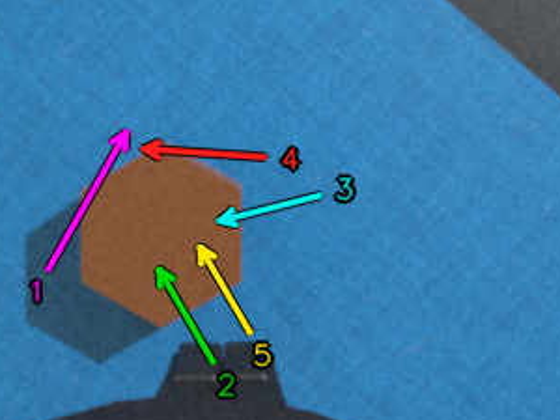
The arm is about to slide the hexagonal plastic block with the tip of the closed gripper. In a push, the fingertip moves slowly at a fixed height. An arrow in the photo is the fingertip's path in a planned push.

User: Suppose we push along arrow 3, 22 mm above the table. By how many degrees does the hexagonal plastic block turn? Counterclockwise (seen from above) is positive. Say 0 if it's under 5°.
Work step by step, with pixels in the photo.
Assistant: The push goes from [319, 195] to [219, 220].
In the photo, it goes mostly left.
The center of mass is at [165, 230]. Projected to the push's height, it's at [162, 234].
The push's line passes through the center of mass.
Pushing left, through the center of mass, slides it with almost no turn.
Answer: 0
